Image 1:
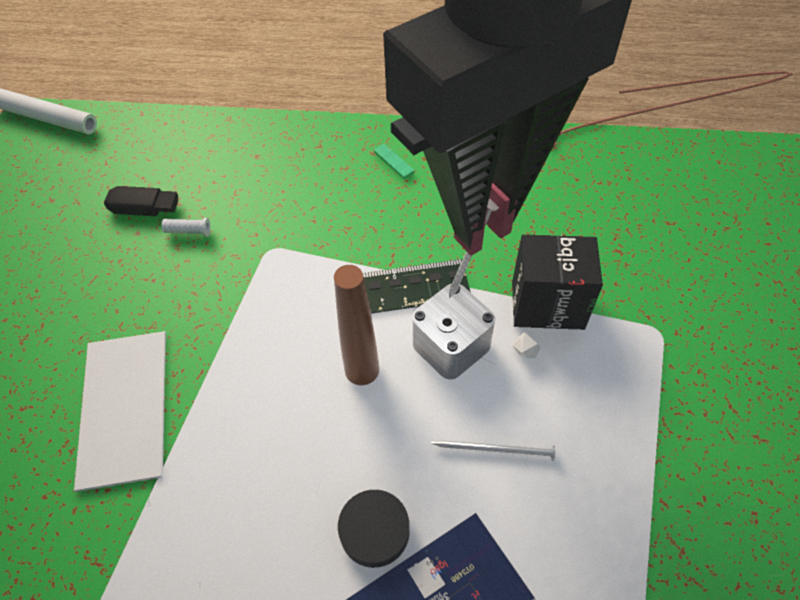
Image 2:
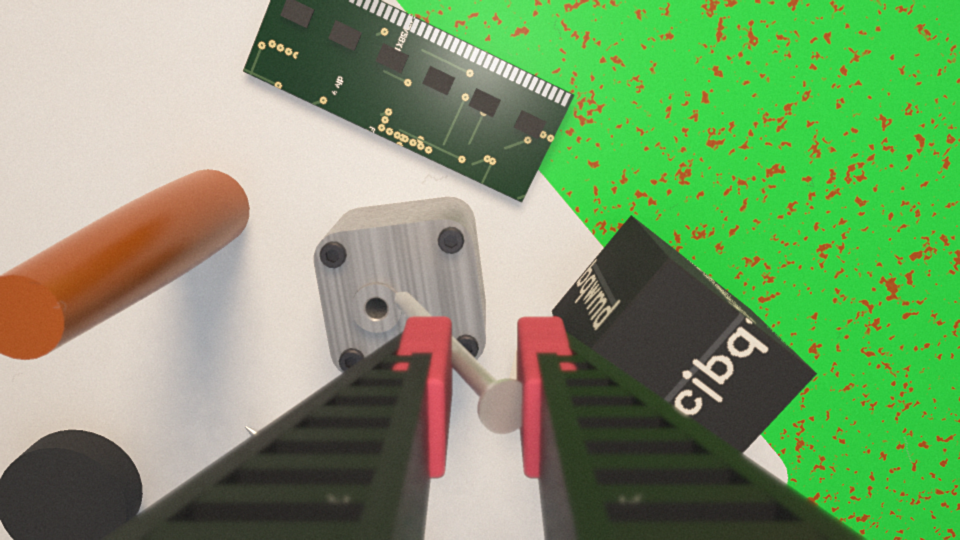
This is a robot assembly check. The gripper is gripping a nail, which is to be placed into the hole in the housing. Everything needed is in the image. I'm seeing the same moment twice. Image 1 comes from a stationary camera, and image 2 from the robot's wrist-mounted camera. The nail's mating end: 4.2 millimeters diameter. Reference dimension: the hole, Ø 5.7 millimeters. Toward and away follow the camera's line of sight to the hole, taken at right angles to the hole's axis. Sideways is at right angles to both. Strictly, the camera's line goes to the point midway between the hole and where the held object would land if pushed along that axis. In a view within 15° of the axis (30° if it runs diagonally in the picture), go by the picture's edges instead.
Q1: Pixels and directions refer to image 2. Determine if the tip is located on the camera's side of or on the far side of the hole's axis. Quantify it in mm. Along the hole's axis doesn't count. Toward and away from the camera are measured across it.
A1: Camera's side, 9 mm
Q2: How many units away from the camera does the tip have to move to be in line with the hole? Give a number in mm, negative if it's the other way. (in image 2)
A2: +9
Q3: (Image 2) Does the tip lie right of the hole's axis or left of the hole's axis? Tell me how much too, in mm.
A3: Right, 3 mm
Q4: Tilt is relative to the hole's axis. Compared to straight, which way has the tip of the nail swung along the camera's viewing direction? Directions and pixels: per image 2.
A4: Away from the camera
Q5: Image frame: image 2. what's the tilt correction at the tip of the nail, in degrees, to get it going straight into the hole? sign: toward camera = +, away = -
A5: +8°
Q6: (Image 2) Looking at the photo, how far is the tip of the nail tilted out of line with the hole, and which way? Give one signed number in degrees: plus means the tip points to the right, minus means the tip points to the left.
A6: -18°
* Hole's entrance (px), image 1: (447, 322)
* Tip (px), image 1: (449, 298)
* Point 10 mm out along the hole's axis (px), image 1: (447, 313)
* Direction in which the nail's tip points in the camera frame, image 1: [-0.25, 0.69, 0.68]
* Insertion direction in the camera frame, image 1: [0.02, 0.55, 0.84]
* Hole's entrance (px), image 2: (376, 308)
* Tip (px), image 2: (396, 293)
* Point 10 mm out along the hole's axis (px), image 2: (371, 321)
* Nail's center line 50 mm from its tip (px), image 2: (462, 362)
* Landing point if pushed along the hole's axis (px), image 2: (401, 280)
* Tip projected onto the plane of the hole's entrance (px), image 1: (448, 308)
